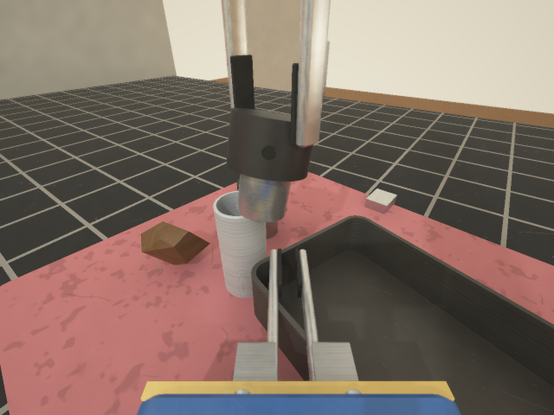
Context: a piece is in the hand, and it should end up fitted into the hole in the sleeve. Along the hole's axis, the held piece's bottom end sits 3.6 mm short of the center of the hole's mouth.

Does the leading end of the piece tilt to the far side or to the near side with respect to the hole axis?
Near side
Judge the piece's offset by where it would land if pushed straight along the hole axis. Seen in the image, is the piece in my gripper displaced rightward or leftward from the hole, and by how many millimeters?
Rightward, 11 mm
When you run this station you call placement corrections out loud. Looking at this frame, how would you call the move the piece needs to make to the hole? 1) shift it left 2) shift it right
1
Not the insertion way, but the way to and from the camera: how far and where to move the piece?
15 mm farther from the camera
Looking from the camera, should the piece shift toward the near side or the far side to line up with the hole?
Far side
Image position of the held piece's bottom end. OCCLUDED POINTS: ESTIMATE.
(261, 211)
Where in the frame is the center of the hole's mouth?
(239, 203)
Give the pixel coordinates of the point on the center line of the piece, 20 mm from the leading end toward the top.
(266, 172)
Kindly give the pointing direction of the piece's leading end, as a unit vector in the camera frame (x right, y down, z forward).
[-0.15, 0.91, 0.38]
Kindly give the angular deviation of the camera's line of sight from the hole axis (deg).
58°
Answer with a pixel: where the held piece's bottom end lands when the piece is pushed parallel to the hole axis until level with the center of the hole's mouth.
(261, 217)
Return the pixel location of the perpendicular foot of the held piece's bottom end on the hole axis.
(238, 197)
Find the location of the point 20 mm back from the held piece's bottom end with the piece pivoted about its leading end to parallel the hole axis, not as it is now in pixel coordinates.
(259, 174)
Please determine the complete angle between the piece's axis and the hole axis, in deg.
14°
